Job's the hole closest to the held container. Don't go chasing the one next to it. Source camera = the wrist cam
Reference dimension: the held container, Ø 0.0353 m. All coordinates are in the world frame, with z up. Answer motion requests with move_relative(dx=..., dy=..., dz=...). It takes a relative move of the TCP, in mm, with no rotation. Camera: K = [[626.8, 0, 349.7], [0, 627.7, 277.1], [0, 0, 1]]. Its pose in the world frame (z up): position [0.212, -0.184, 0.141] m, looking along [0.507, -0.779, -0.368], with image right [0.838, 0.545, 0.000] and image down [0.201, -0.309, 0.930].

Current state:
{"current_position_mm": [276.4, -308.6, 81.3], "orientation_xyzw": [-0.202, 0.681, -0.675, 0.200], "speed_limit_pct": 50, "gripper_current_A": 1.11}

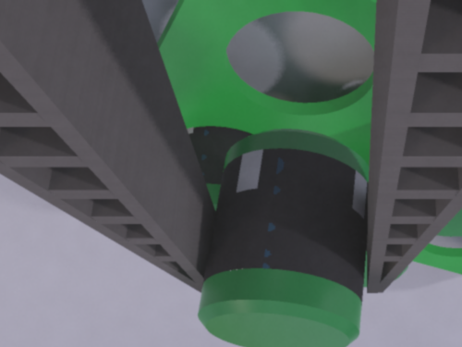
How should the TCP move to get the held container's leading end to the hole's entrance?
move_relative(dx=-0.1, dy=-0.6, dz=-29.6)
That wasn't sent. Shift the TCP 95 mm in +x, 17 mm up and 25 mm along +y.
move_relative(dx=95.0, dy=25.0, dz=17.0)
